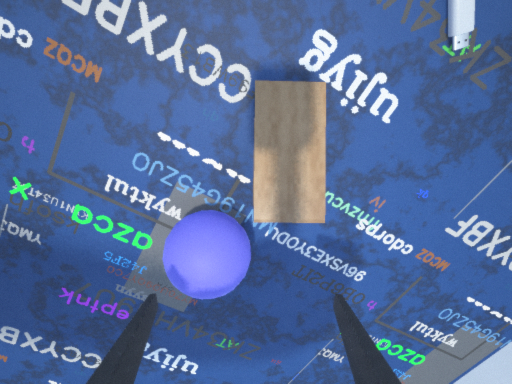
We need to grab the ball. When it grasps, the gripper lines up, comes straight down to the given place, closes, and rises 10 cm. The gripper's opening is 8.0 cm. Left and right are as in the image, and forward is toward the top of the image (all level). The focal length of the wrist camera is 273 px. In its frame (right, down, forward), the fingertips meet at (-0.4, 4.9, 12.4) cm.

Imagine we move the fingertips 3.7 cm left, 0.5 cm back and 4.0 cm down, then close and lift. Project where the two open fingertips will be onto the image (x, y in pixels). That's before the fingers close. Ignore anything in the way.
(116, 255) and (252, 256)

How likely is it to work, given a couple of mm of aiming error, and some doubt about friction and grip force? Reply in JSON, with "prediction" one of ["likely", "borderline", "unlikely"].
{"prediction": "likely"}
